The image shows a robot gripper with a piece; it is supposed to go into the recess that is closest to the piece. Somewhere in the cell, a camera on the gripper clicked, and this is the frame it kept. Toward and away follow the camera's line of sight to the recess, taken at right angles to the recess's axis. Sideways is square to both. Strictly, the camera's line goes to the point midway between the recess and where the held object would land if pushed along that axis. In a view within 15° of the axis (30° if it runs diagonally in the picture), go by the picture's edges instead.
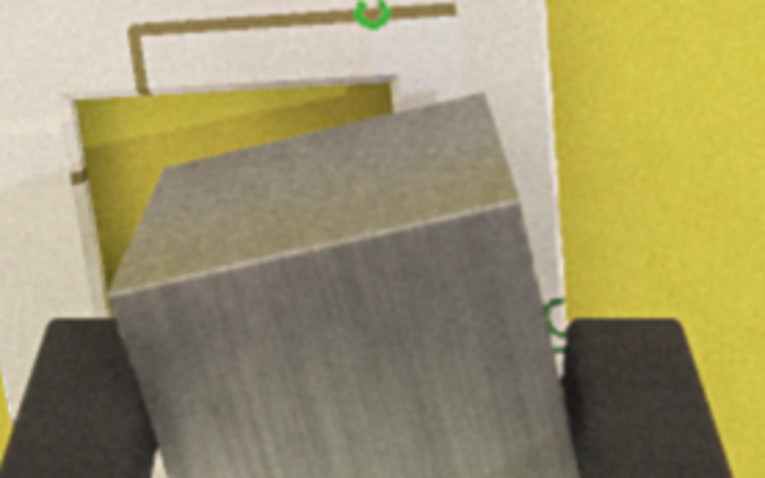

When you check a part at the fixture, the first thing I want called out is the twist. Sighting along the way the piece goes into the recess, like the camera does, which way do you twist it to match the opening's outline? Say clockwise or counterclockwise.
clockwise
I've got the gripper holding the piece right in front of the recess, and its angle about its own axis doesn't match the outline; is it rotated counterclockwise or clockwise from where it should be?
It's rotated 8° counterclockwise from where it should be.
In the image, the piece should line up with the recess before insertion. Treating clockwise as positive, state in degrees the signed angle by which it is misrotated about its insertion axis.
-8°
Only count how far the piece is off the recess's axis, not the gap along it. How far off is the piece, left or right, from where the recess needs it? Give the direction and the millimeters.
12.2 mm right
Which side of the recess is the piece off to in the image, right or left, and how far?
Right, 12.2 mm
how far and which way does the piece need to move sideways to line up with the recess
12.2 mm left
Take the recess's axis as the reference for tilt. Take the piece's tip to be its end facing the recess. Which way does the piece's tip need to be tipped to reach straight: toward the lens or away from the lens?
Toward the lens, by 5°.
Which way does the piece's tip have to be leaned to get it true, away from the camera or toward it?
Toward
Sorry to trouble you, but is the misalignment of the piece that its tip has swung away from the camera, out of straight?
Yes
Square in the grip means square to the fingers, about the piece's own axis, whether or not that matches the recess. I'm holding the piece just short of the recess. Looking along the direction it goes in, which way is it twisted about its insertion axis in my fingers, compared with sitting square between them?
Counterclockwise
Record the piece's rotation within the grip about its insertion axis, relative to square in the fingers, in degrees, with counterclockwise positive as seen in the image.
+14°
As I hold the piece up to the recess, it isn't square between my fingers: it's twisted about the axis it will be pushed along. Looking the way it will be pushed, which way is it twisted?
Counterclockwise
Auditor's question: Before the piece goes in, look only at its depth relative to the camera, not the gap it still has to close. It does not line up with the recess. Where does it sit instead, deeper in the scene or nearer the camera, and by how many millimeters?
Nearer the camera, 8.1 mm
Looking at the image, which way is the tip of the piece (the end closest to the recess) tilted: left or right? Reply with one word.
left
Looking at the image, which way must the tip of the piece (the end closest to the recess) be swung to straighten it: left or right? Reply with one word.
right
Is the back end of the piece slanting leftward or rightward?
It slants rightward.
